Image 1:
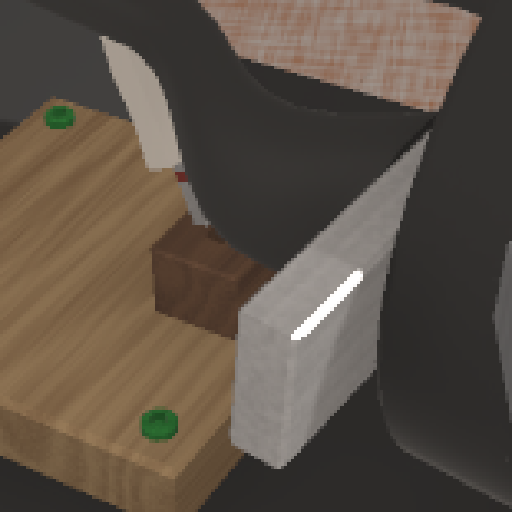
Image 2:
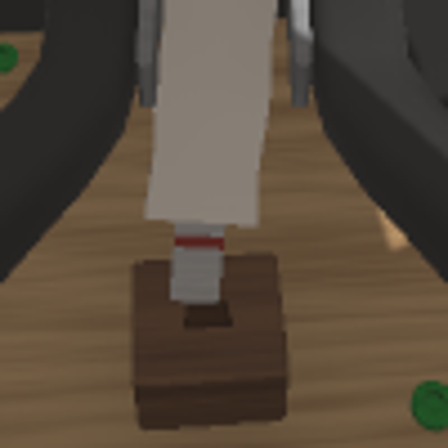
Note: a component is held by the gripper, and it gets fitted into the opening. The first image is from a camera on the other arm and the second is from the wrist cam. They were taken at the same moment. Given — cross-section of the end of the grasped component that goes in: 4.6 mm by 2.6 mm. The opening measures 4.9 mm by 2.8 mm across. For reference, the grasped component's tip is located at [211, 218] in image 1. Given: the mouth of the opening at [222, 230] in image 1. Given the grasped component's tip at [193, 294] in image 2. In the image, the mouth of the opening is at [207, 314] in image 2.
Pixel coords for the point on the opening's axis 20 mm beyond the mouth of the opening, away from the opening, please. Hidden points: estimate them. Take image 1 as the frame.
[216, 95]

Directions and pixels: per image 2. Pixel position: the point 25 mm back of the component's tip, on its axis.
[214, 54]

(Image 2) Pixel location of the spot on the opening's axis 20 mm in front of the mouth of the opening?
[203, 196]

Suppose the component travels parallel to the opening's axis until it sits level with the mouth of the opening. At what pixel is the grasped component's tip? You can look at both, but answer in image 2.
[194, 306]

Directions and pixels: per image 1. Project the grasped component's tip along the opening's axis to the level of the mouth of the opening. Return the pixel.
[211, 234]

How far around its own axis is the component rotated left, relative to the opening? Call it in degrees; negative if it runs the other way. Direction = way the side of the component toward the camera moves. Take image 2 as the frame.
4

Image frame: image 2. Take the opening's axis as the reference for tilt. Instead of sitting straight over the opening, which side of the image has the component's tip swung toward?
Left

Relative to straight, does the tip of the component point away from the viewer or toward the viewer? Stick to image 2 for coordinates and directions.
toward

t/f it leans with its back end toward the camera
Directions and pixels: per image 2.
false

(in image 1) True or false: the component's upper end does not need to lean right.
false

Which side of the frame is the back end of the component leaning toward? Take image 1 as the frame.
Left

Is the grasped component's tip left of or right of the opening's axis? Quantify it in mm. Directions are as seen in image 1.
left, 1 mm
